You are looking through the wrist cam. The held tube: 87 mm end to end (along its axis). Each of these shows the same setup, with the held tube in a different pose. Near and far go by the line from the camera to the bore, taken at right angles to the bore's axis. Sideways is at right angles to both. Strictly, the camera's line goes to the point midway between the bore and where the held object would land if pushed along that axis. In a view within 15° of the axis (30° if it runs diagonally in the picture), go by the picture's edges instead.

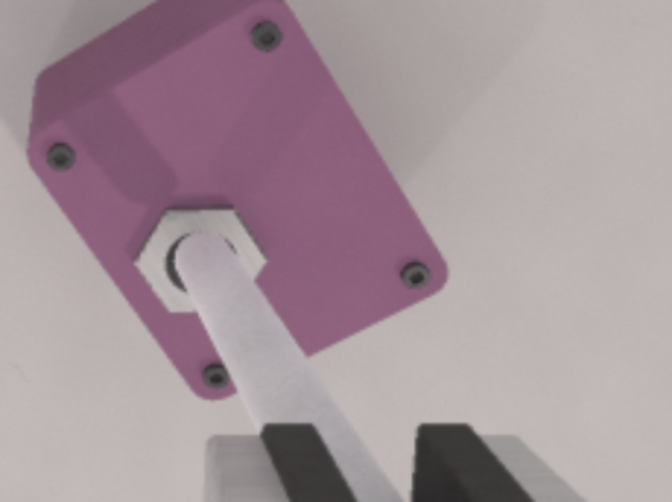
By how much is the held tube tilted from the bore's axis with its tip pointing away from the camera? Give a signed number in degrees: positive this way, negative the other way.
7

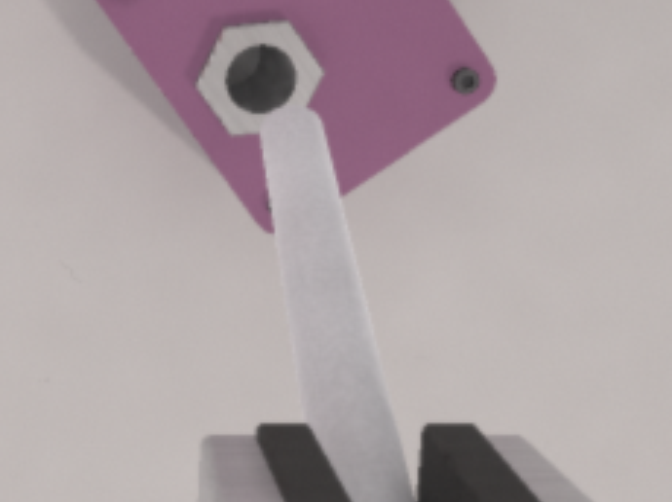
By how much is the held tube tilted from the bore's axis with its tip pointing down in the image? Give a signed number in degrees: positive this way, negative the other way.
-19

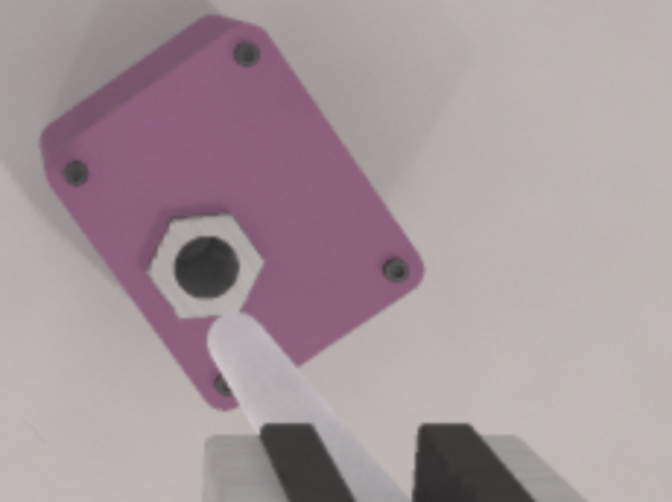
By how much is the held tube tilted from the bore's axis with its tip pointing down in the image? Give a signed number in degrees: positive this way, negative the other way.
7

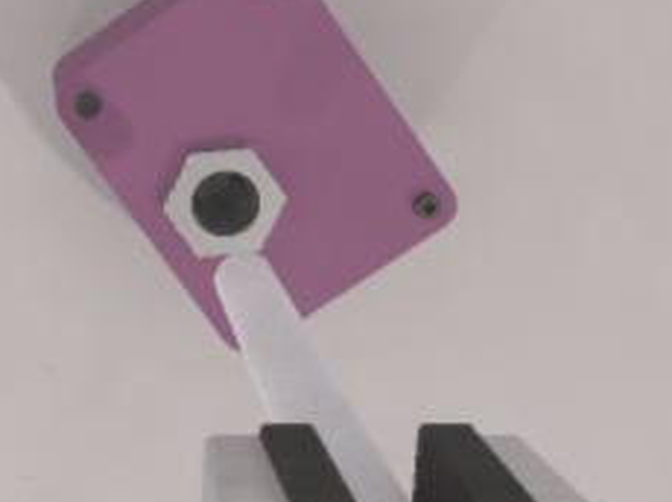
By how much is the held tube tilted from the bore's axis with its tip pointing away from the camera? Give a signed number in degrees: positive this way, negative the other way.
2

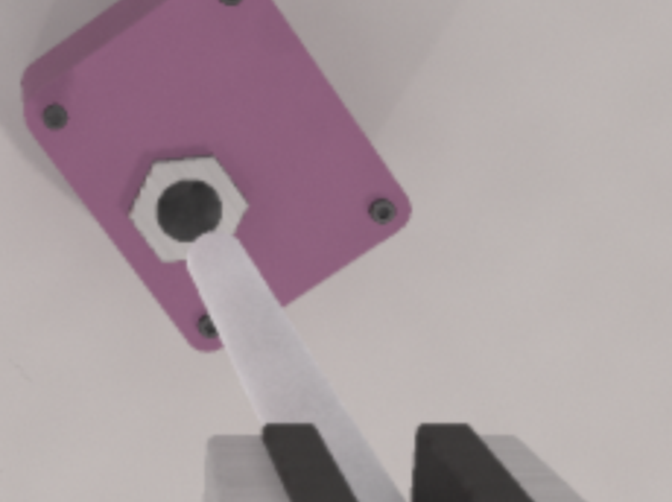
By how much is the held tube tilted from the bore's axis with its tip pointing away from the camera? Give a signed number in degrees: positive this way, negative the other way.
0

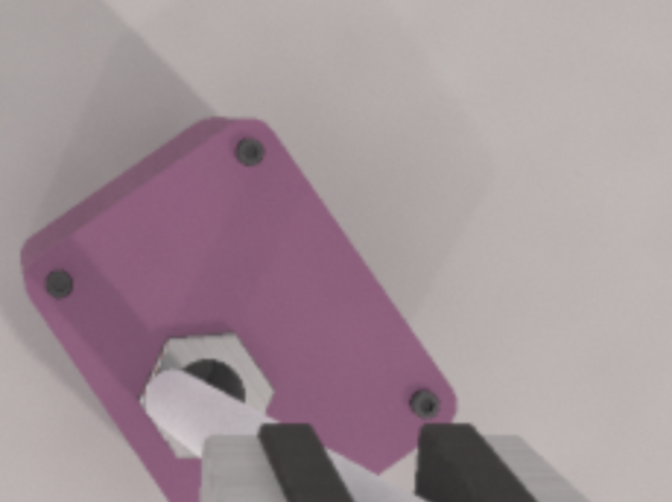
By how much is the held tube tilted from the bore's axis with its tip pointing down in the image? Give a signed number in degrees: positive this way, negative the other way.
6

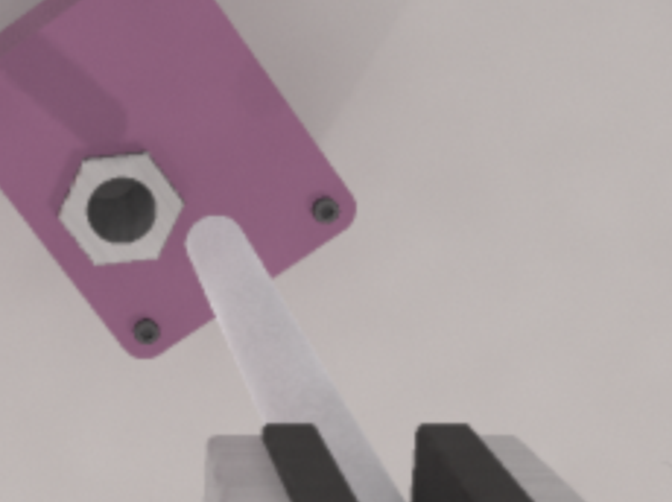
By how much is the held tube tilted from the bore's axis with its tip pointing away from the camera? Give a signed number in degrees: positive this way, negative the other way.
-2

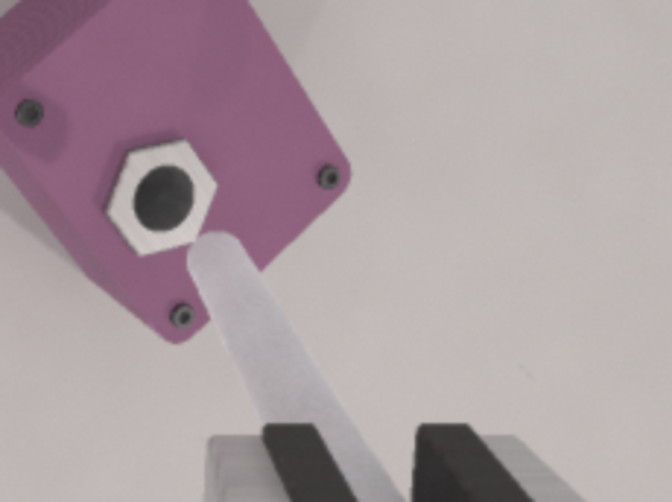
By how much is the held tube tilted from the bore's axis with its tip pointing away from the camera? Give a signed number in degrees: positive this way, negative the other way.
17
